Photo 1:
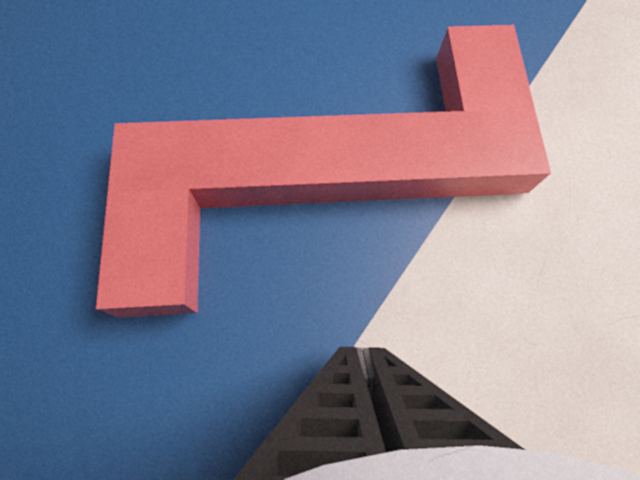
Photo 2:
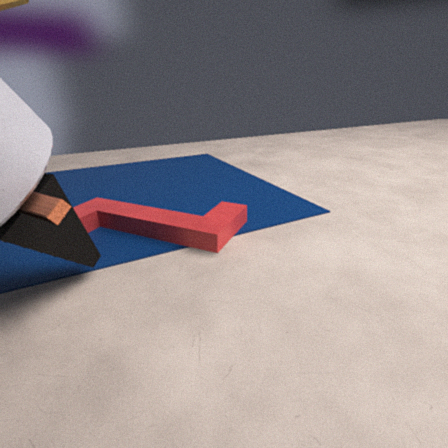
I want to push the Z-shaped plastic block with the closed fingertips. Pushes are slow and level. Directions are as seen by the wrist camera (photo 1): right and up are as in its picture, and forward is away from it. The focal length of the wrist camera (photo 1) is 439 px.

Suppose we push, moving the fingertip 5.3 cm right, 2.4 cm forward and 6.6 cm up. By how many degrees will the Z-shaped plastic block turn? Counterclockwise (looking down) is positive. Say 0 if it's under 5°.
10
